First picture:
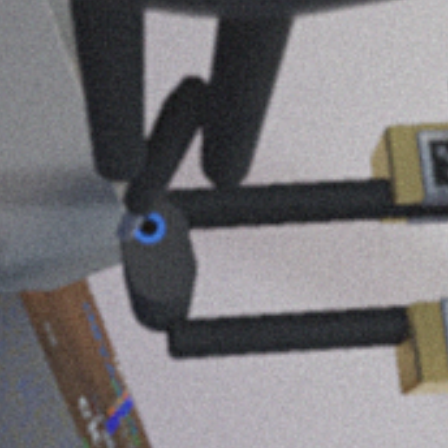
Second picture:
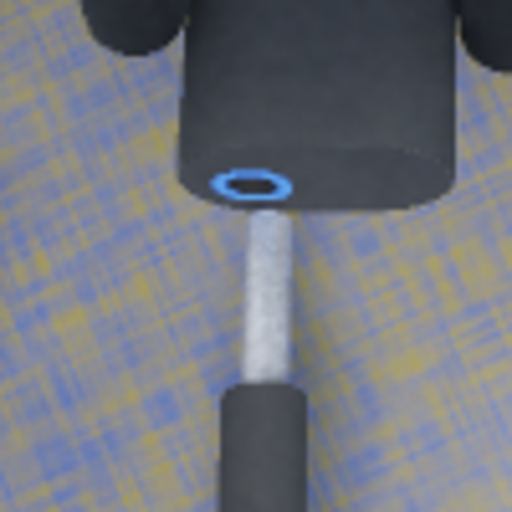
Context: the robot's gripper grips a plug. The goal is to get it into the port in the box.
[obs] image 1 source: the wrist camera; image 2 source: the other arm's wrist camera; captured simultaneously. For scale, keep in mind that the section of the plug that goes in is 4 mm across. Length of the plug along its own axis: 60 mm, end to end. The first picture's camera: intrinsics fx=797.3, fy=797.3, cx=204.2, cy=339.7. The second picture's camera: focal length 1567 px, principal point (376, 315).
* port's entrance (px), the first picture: (148, 227)
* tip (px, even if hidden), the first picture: (124, 233)
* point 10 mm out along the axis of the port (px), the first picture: (148, 208)
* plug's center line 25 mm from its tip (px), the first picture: (147, 186)
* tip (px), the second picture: (269, 216)
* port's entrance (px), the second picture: (252, 185)
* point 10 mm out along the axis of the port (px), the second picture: (246, 296)
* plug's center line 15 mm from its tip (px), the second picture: (265, 367)
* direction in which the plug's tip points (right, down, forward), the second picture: [-0.01, -0.88, 0.47]
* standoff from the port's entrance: 0.8 mm
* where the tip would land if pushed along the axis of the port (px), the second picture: (269, 208)
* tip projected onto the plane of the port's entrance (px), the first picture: (124, 234)
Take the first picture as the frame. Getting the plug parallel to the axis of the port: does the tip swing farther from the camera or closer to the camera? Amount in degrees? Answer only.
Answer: 1.2° closer
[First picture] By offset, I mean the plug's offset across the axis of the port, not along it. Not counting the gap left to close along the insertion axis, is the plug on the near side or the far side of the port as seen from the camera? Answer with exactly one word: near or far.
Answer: near
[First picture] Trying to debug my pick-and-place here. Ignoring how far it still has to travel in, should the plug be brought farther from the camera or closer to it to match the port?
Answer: Farther
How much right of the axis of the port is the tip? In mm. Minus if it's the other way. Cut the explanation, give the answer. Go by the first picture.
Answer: -5.2
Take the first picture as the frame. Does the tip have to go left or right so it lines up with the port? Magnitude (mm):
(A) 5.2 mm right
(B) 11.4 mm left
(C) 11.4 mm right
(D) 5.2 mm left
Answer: A
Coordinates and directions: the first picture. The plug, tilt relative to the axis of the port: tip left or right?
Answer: left
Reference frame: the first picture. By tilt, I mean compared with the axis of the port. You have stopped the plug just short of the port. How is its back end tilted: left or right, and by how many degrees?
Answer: Right, 11.3°
